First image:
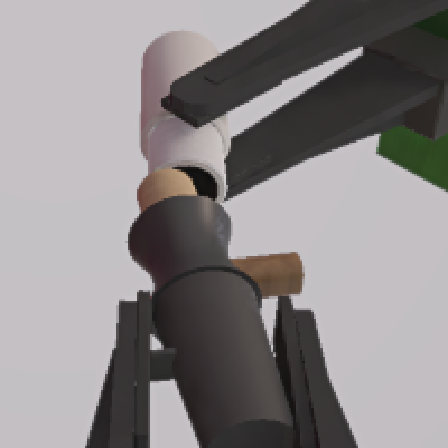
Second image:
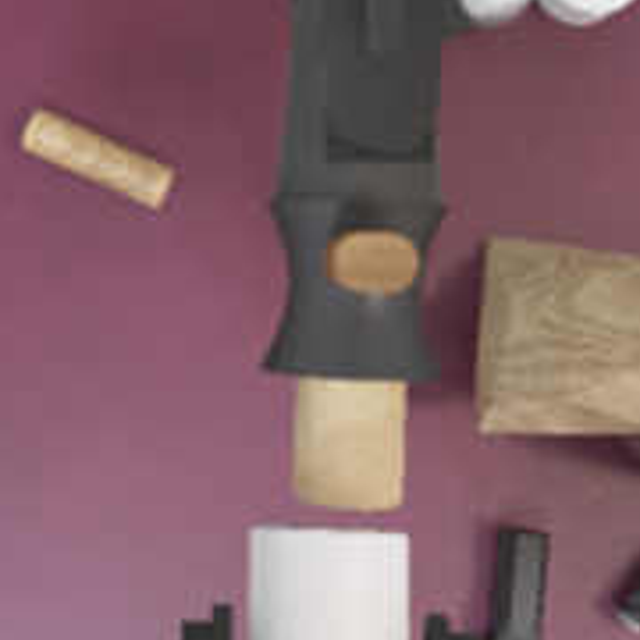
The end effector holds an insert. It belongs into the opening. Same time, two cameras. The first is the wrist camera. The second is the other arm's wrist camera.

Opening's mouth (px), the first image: (187, 190)
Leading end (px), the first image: (164, 190)
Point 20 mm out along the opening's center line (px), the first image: (190, 273)
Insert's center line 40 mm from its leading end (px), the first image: (228, 382)
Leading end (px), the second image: (347, 498)
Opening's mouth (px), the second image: (328, 530)
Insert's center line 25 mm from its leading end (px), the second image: (355, 226)
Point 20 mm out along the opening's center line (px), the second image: (328, 306)
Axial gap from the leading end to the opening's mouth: 2.8 mm
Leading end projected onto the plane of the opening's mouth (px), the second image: (347, 530)
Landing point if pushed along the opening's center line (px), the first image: (164, 179)

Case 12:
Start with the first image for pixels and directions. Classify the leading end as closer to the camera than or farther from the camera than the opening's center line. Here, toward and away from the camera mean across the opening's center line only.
Closer

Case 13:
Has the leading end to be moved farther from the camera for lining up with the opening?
Yes
